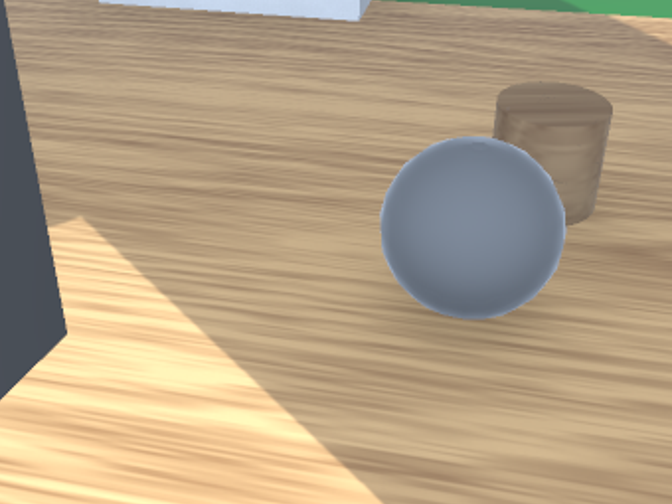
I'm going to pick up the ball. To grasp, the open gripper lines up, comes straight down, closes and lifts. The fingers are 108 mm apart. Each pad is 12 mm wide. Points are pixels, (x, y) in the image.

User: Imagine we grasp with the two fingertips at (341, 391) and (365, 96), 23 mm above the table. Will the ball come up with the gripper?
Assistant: No.
